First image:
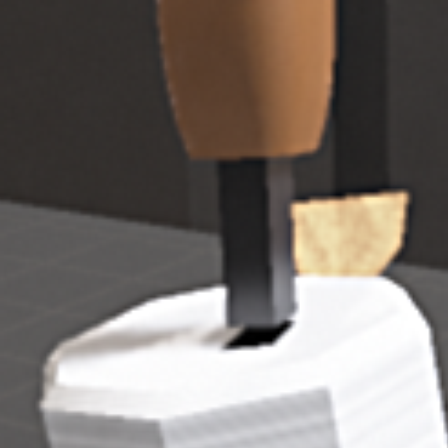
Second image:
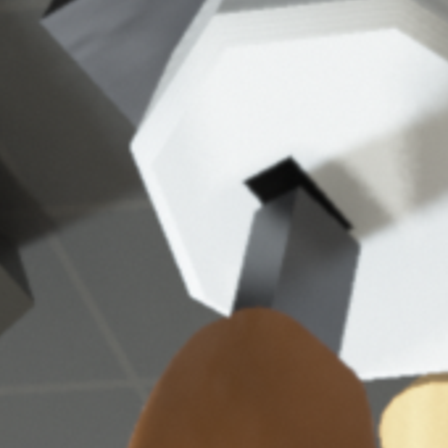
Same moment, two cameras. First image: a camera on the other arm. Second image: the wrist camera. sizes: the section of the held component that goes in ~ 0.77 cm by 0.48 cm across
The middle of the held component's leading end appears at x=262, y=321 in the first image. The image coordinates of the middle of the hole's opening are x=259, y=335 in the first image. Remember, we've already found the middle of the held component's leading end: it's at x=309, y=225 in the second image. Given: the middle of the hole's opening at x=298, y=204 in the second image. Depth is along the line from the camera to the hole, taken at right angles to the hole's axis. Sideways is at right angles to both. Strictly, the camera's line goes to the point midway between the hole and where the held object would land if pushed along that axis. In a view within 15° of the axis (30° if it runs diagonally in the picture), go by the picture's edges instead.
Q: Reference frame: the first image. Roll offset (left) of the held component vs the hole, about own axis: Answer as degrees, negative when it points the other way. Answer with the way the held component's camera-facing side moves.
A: -1
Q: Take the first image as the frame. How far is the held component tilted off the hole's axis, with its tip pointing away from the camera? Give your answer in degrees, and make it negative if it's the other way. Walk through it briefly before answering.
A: If it were straight, the held component would be seen about 75° from end-on
It's seen about 82° from end-on
Its rear end leans 82 - 75 = 7° farther from the camera, so its tip points closer to the camera
=> -7
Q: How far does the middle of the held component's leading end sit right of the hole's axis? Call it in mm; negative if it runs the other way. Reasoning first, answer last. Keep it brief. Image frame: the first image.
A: Tip at x=262, y=321, hole at x=259, y=335
Gap along the axis ≈ 1.0 mm
Pushed straight in, it lands at x=264, y=330
Its miss has a component of 5.7 px right
Scale that way ≈ 10.64 px/mm
Offset = 5.7 / 10.64 = 0.5 mm
=> 0.5
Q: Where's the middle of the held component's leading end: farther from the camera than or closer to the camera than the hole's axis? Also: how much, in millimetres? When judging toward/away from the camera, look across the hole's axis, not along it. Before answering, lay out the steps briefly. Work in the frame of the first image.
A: The first image: tip at x=262, y=321, hole at x=259, y=335
The second image: tip at x=309, y=225, hole at x=298, y=204
Let g be the gap along the axis, d the offset away from the first image's camera, and s the offset to the right in the first image
s ≈ 0.5 mm
In the first image it looks 1.3 mm out along the axis: 0.96 g + 0.27 d = 1.3
In the second image it looks 1.4 mm across the axis (right is positive): 0.97 d - 0.26 s = 1.4
Solving: g = 0.9 mm, d = 1.6 mm
=> farther, 1.6 mm
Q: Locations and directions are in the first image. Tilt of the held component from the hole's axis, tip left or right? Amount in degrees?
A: left, 8 degrees
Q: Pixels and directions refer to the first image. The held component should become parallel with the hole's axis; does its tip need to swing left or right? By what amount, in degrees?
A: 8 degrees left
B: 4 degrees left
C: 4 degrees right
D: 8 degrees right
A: D
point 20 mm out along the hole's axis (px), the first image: x=218, y=126
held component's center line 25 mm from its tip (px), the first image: x=249, y=51
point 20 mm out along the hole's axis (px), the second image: x=248, y=352
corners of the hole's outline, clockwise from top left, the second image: x=240, y=181, x=291, y=153, x=355, y=228, x=305, y=254
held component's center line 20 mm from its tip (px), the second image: x=269, y=409
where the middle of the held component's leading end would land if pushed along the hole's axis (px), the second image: x=311, y=219
